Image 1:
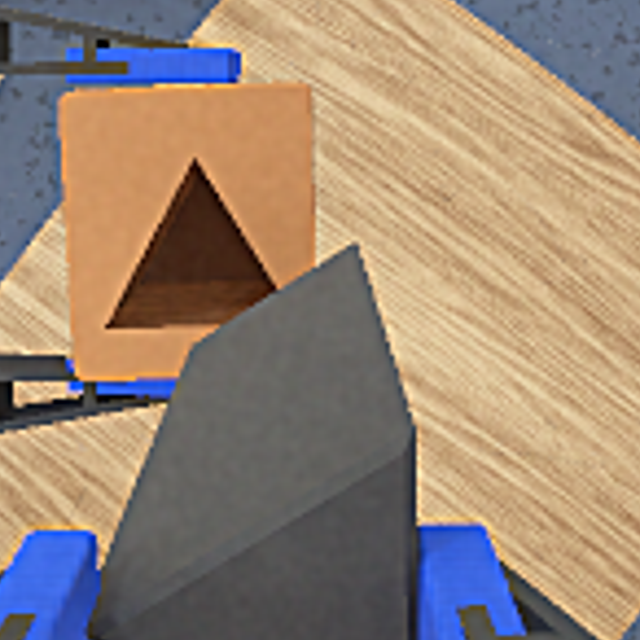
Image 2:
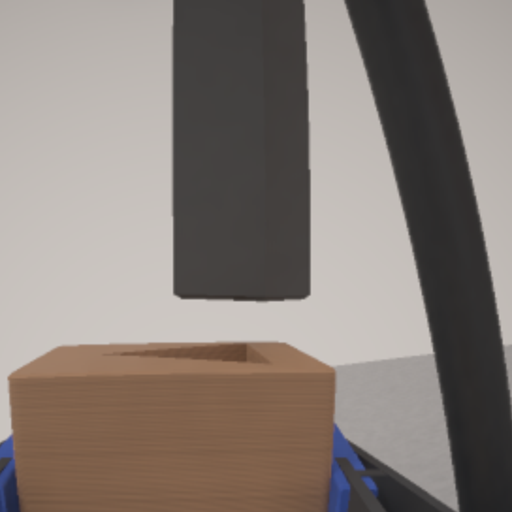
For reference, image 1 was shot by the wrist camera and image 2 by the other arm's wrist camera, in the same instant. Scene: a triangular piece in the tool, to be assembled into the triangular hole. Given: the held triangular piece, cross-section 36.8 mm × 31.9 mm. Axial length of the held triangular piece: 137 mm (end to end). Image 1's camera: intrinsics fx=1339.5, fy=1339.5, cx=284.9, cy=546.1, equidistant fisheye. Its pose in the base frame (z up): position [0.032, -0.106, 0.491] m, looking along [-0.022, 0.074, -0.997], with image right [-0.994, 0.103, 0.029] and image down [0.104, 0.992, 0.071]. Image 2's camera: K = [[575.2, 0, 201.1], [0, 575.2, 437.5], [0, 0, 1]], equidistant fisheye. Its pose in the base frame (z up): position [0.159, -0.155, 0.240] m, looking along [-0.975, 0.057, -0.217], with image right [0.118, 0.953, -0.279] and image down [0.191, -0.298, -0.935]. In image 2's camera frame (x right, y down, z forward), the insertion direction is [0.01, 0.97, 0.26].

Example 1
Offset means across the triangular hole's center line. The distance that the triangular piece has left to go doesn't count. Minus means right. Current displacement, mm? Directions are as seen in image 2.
-10 mm
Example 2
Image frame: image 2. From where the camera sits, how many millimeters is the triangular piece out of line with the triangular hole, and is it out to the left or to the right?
10 mm, to the right
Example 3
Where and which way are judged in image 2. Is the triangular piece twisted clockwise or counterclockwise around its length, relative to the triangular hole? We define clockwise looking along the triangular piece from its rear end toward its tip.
Clockwise
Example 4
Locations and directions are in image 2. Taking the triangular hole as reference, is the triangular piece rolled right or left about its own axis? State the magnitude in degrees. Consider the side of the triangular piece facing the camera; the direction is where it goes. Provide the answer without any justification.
Left, 29°
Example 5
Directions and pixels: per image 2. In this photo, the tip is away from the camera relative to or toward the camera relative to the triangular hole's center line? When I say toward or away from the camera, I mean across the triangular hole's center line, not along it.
Away
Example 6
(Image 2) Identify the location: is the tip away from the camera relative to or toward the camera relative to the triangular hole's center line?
Away
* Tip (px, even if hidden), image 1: (304, 338)
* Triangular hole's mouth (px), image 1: (199, 270)
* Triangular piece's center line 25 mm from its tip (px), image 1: (304, 366)
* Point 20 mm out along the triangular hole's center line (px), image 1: (190, 286)
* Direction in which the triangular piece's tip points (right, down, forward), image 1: [0.01, -0.34, 0.94]
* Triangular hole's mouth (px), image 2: (206, 352)
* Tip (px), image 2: (249, 299)
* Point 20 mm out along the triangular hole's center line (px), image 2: (205, 258)
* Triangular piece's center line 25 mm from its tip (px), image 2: (249, 199)
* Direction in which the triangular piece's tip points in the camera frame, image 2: [0.01, 0.97, 0.26]
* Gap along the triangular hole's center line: 11 mm
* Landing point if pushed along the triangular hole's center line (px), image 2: (249, 342)
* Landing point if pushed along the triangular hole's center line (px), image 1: (304, 327)
